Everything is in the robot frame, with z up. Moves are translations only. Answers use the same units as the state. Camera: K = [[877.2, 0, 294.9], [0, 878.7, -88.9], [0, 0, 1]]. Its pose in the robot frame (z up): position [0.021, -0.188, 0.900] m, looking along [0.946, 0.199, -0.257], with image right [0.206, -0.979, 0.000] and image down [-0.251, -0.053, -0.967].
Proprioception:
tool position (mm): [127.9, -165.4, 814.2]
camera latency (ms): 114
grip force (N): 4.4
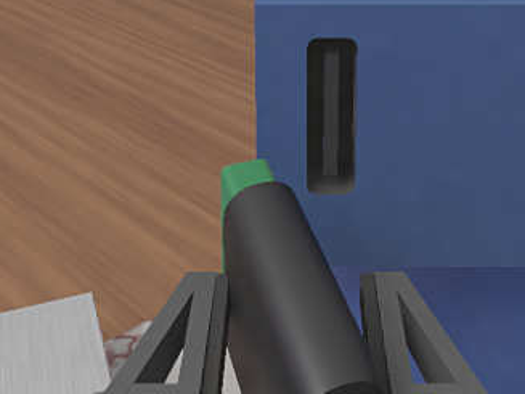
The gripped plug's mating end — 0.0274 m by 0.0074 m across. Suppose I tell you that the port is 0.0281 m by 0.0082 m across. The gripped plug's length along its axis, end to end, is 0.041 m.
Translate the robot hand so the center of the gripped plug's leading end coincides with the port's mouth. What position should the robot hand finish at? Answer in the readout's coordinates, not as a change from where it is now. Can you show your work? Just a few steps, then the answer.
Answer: Now at [127.9, -165.4, 814.2]
Move by [12.3, -11.7, 14.3]
x: 127.9 + 12.3 = 140.2
y: -165.4 - 11.7 = -177.1
z: 814.2 + 14.3 = 828.5
Answer: [140.2, -177.1, 828.5]
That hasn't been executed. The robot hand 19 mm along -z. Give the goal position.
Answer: [127.9, -165.4, 795.2]
